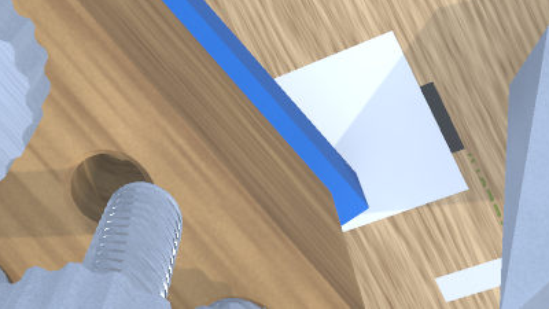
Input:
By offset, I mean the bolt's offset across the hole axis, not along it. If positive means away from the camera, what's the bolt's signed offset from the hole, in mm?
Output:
-1.7 mm
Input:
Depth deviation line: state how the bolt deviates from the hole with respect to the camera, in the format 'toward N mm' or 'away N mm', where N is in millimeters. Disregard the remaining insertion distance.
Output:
toward 1.7 mm
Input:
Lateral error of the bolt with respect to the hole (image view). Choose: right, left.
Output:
Right
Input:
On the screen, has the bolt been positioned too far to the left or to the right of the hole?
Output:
It has been positioned too far to the right.
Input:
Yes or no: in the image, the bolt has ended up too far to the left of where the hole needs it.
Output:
No
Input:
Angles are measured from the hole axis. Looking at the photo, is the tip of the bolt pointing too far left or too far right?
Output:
It's pointing too far right.
